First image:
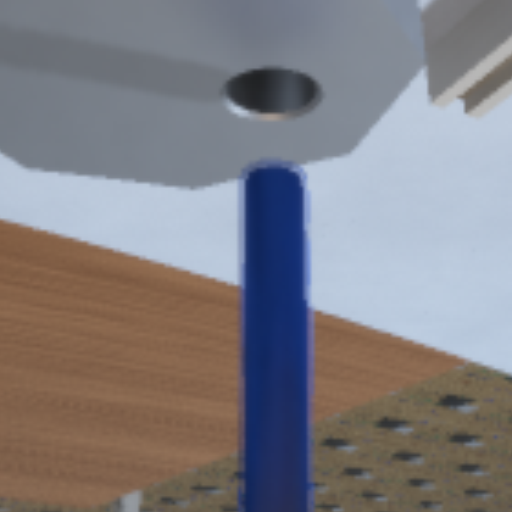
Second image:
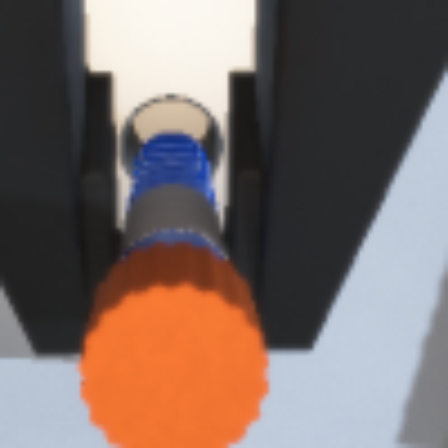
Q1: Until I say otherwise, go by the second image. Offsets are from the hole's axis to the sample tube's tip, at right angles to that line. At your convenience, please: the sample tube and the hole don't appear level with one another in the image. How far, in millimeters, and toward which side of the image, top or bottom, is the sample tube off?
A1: Toward the bottom, 1.2 mm
